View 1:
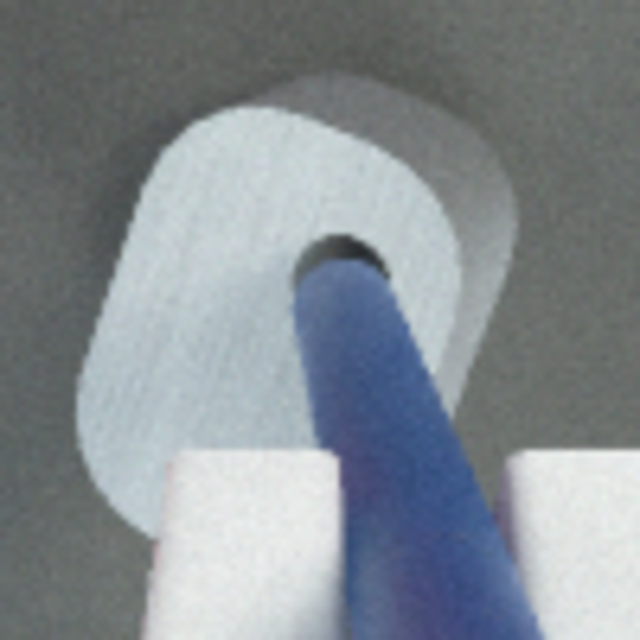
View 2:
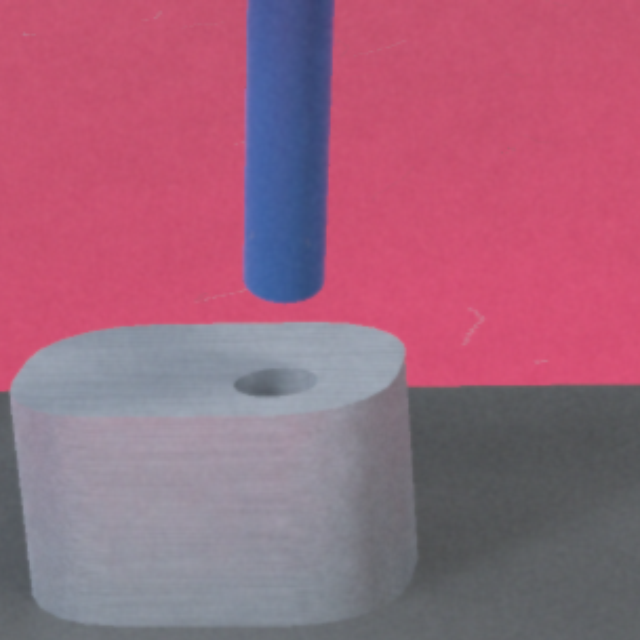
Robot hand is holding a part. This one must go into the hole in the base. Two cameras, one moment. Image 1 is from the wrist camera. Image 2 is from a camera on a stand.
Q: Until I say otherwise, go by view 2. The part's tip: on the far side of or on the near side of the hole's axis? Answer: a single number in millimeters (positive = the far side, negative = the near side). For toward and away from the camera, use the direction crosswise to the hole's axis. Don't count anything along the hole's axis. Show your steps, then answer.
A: View 2: leading end at (284, 278), hole at (276, 382)
View 1: leading end at (344, 310), hole at (341, 285)
Let g be the gap along the axis, d the offset away from view 2's camera, and s the offset to the right in view 2
s ≈ 1.6 mm
In view 2 it looks 10.3 mm out along the axis: 0.94 g + 0.33 d = 10.3
In view 1 it looks 1.7 mm across the axis (down is positive): -0.76 d - 0.65 s = 1.7
Solving: g = 12.2 mm, d = -3.6 mm
=> -3.6
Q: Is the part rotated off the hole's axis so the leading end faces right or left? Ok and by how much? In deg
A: 5° left
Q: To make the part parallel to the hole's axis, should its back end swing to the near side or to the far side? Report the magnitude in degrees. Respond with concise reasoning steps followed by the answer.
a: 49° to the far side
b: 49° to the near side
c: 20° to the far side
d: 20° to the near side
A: If it were straight, the part would be seen about 73° from end-on
It's seen about 53° from end-on
Its back end leans 73 - 53 = 20° to the near side, so its leading end points to the far side
=> c
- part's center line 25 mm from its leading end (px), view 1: (370, 393)
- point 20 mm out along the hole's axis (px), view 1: (266, 345)
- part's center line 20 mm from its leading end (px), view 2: (288, 111)
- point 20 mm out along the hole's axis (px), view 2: (261, 194)
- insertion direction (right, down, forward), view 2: [0.07, 0.91, 0.40]
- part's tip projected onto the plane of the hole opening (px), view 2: (292, 392)
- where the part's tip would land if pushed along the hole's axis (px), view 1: (385, 276)
